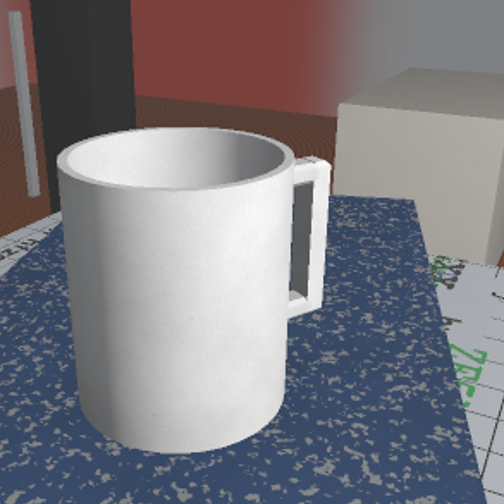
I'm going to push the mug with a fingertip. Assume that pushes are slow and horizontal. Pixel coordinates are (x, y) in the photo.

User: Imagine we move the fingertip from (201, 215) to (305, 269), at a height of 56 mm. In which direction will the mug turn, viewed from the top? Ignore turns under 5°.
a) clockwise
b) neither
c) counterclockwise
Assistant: a
